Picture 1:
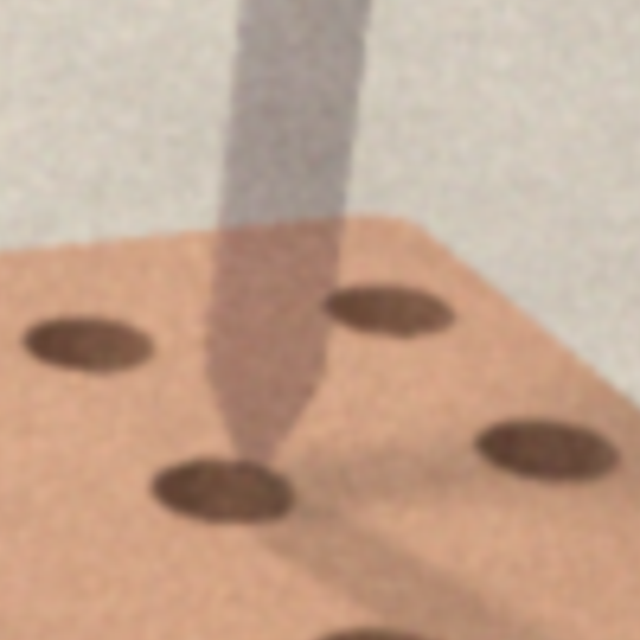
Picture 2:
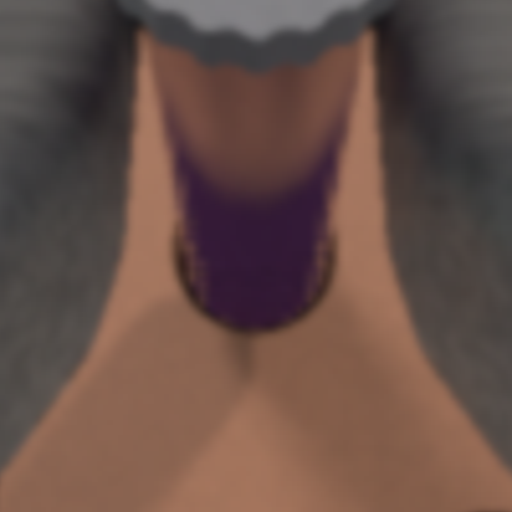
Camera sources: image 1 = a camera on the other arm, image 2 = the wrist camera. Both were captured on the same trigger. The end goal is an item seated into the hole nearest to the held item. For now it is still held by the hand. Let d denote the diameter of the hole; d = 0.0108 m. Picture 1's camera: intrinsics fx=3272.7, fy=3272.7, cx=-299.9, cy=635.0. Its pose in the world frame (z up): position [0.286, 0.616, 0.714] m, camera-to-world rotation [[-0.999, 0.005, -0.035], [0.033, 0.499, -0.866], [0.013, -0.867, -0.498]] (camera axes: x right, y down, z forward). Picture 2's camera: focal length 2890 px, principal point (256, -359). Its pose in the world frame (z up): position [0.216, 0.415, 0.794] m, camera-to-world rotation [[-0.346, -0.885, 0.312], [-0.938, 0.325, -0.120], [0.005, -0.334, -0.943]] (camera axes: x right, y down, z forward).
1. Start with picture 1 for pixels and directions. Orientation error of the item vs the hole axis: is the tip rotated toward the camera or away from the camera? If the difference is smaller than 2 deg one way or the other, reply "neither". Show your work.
If it were straight, the item would be seen about 64° from end-on
It's seen about 63° from end-on
Its back end leans 64 - 63 = 1° toward the camera, so its tip points away from the camera
So: neither
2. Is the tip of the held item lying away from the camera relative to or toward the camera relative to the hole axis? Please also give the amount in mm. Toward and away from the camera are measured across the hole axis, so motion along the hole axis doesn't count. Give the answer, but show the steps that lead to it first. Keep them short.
Tip at (252, 463), hole at (223, 491)
Gap along the axis ≈ 2.6 mm
Pushed straight in, it lands at (249, 495)
Its miss has a component of 1.2 px toward the camera
Scale that way ≈ 6.23 px/mm
Offset = 1.2 / 6.23 = 0.2 mm
So: toward, 0.2 mm
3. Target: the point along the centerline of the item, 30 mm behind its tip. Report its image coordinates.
(297, 68)
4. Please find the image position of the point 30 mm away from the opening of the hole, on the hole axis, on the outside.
(264, 100)
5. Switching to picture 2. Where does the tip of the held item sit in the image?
(255, 273)
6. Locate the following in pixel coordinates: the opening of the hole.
(254, 248)
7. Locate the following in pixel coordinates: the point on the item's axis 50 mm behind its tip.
(255, 142)
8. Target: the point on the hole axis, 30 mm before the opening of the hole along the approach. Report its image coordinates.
(257, 174)
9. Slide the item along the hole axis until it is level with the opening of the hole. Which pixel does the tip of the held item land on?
(255, 278)
